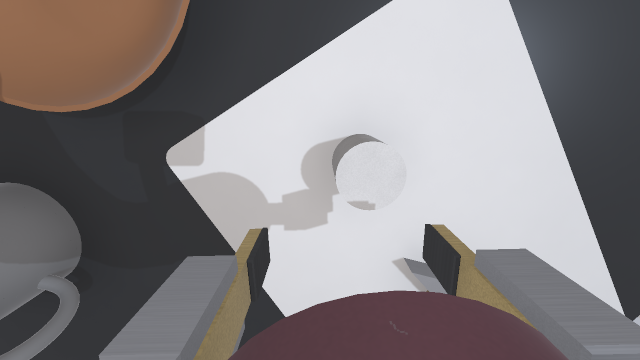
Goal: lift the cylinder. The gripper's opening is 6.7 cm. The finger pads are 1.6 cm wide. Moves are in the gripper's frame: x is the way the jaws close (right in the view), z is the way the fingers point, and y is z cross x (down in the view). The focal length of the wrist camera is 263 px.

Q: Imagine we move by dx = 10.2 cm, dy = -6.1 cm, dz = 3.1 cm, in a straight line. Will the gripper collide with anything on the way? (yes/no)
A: no
